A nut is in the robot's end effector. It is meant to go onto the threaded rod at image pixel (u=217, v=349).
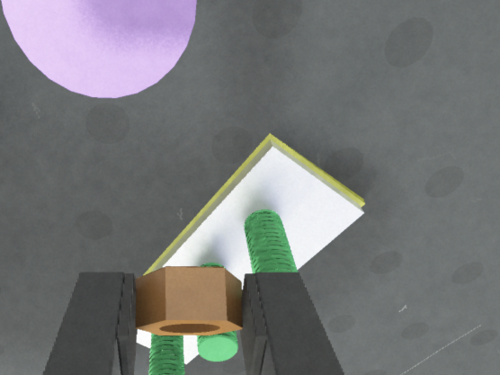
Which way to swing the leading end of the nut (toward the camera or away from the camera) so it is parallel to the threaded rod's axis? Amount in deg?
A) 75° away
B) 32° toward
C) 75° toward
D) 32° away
D

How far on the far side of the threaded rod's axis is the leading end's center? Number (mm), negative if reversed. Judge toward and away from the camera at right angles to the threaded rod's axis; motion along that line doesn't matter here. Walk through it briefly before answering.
Leading end at (188, 279), threaded rod at (217, 349)
Gap along the axis ≈ 13.6 mm
Pushed straight on, it lands at (187, 238)
Its miss has a component of 111.1 px toward the camera
Scale that way ≈ 2.74 px/mm
Offset = 111.1 / 2.74 = 40.5 mm
Answer: -40.5

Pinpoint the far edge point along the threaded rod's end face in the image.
(218, 362)

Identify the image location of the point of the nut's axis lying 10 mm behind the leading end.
(189, 327)

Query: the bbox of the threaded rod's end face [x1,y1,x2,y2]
[197, 336, 237, 362]

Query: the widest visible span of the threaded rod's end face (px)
40 px

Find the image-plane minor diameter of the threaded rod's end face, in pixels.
25 px

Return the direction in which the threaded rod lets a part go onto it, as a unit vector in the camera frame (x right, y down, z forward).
[0.00, -0.65, 0.76]
